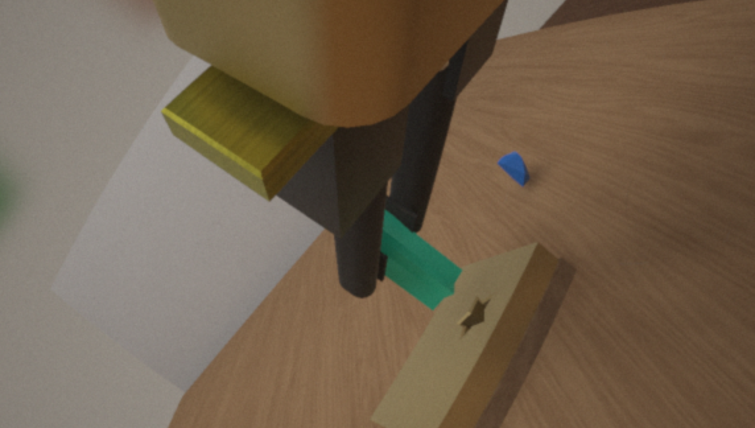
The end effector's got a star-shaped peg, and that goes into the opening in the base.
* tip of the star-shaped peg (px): x=445, y=289
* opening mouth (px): x=474, y=314
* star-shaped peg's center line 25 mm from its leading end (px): x=391, y=248
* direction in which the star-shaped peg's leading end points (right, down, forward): [0.79, 0.59, 0.17]
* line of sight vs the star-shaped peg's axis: 68°
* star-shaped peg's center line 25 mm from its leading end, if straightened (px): x=390, y=247
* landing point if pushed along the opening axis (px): x=478, y=314
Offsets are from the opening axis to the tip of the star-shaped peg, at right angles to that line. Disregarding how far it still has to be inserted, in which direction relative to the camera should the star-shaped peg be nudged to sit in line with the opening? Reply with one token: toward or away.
away
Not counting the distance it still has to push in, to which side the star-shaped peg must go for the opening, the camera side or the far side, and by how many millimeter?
To the far side, 3 mm.
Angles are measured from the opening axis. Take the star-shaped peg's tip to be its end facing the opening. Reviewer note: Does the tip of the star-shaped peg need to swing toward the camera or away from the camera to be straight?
The tip needs to swing 4° toward the camera.
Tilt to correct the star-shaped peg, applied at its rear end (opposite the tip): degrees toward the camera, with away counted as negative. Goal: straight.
-4°
